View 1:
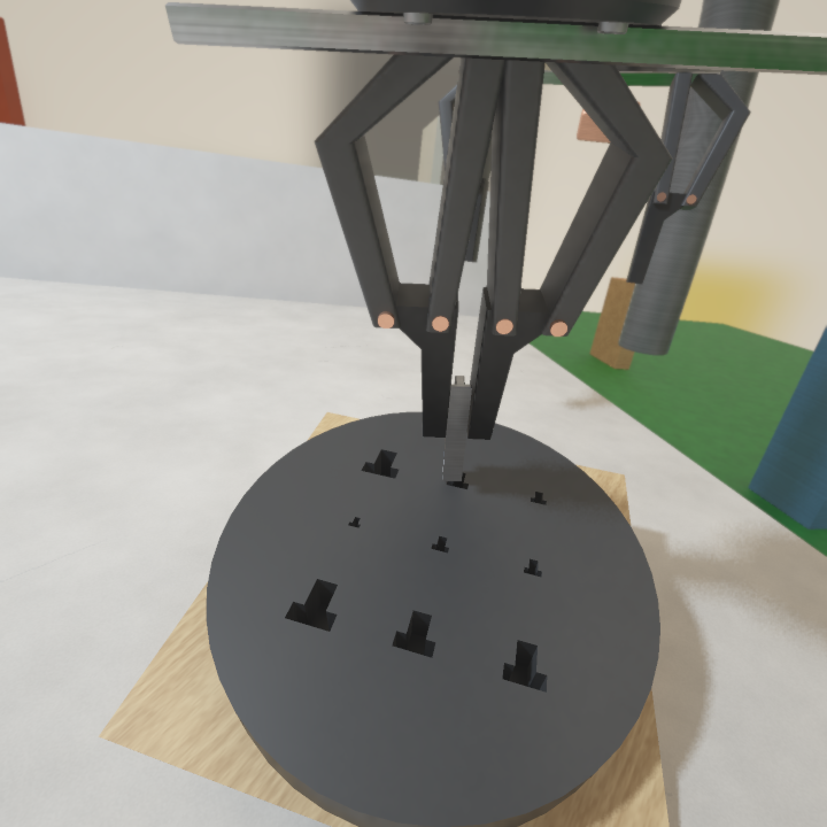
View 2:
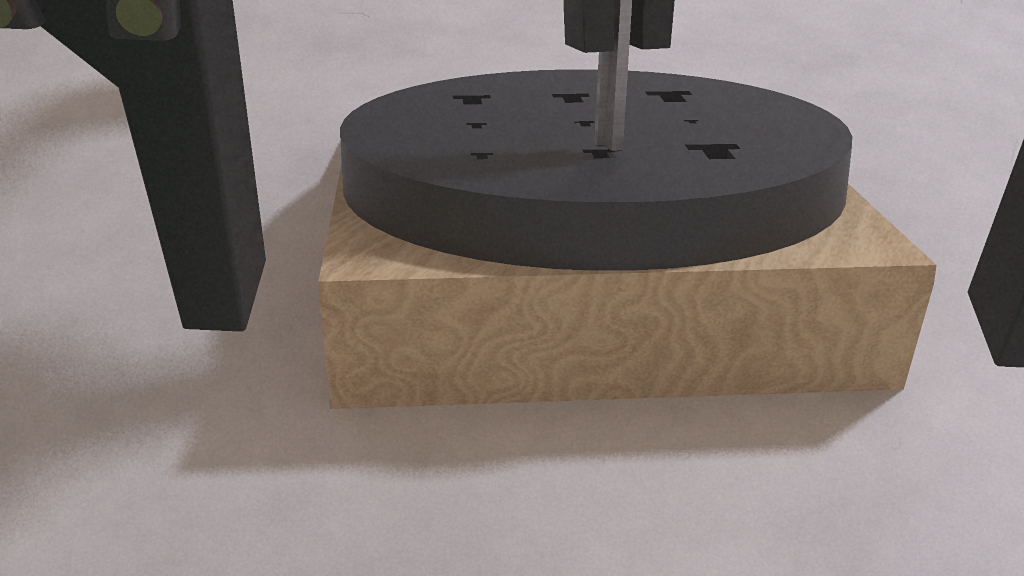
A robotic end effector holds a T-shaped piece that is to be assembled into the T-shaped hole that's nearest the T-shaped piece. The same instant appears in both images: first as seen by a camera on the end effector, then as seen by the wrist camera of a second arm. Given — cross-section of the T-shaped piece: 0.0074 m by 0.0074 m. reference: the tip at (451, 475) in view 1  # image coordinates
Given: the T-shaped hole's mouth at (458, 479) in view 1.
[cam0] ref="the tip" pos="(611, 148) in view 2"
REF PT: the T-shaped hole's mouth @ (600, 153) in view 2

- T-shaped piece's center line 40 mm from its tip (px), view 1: (459, 393)
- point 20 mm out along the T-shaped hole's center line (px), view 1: (464, 442)
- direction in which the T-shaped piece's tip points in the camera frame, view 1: [-0.02, 0.78, 0.62]
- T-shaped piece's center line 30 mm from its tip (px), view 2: (618, 35)
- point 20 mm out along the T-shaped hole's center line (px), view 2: (602, 79)
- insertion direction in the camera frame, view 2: [0.00, 0.93, 0.38]
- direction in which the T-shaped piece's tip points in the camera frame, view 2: [-0.03, 0.93, 0.37]
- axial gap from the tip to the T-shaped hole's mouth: 2 mm
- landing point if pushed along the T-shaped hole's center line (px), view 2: (611, 153)
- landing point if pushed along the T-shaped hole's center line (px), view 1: (451, 477)
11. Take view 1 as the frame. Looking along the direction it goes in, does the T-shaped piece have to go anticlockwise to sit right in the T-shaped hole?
No
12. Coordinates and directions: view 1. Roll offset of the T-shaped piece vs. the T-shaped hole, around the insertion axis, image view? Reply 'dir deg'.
ccw 14
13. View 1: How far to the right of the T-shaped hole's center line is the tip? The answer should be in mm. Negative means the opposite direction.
-3
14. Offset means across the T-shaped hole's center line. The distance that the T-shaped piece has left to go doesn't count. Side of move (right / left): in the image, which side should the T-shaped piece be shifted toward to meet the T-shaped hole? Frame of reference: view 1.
Right
